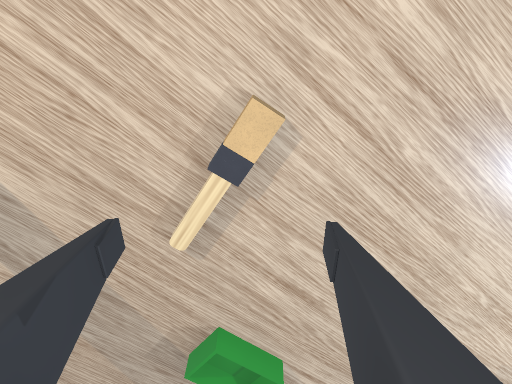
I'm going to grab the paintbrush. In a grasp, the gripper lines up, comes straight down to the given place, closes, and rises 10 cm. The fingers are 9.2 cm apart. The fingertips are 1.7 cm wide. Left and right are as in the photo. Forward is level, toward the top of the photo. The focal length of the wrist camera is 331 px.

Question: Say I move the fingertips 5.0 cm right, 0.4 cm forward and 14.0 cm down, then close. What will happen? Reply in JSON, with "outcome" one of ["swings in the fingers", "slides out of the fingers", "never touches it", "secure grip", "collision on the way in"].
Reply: {"outcome": "collision on the way in"}

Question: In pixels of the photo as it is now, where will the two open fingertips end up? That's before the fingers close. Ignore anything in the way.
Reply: [245, 130] and [358, 131]

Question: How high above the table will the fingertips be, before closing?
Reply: 0.4 cm

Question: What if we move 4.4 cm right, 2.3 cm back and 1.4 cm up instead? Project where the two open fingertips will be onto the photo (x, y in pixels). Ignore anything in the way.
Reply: [217, 292] and [422, 296]

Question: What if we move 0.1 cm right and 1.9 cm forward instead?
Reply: [116, 197] and [331, 199]
